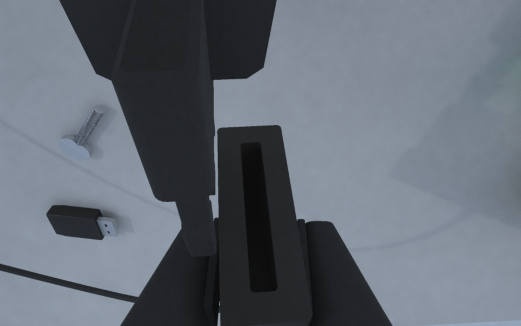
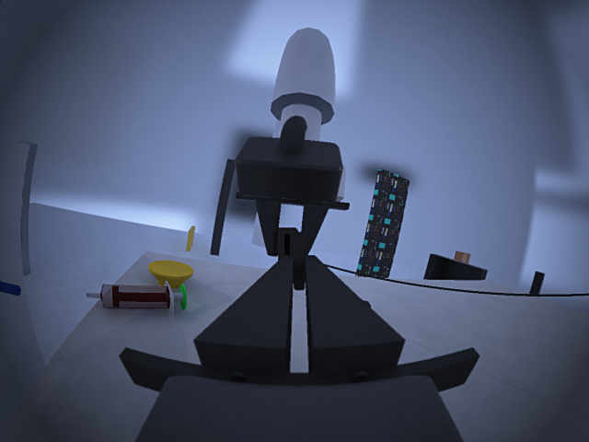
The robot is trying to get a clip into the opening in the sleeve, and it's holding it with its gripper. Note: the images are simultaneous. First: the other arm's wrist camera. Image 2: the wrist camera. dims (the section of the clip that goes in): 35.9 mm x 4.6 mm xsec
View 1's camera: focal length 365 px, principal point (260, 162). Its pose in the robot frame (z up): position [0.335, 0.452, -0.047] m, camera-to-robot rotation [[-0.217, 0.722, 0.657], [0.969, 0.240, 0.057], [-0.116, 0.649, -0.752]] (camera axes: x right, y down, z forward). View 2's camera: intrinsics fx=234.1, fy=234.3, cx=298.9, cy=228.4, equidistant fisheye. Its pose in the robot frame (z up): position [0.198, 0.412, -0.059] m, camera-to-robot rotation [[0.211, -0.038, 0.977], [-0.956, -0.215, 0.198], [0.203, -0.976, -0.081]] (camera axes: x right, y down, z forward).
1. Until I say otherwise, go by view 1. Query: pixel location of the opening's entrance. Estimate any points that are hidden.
(256, 206)
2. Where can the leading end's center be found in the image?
(204, 182)
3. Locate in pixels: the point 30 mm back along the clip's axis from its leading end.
(183, 57)
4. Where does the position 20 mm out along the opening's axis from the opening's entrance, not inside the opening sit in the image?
(257, 142)
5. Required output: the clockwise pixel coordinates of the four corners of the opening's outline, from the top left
(240, 142), (260, 141), (278, 290), (250, 293)
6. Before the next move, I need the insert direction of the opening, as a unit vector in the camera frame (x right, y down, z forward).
[-0.02, 0.63, 0.78]
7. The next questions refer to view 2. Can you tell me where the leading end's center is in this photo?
(299, 259)
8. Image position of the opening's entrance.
(287, 254)
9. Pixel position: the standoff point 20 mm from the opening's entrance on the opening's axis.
(285, 255)
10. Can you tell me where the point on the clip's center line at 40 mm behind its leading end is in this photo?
(299, 261)
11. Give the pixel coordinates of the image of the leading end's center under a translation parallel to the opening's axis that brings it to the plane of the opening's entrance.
(299, 258)
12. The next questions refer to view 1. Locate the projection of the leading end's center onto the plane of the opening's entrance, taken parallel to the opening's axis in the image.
(206, 195)
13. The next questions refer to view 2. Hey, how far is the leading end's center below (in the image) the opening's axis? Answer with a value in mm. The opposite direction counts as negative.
3.6
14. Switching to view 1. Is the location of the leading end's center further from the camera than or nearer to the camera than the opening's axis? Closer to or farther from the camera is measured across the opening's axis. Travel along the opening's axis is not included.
further
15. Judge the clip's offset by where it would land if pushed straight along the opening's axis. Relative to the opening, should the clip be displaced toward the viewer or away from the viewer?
Toward the viewer
